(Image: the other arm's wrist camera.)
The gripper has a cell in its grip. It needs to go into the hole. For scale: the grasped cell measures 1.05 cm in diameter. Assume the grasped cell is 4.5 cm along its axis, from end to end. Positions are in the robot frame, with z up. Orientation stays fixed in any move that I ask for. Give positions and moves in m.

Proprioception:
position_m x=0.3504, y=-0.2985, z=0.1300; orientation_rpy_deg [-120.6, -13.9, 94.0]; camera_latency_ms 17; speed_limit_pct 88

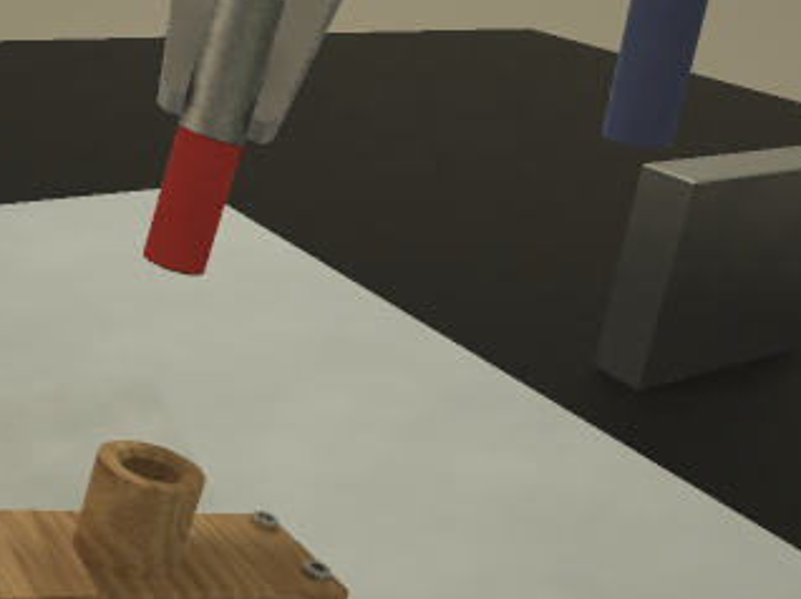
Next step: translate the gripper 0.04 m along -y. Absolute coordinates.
x=0.3504, y=-0.3385, z=0.1300

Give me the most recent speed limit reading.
88%
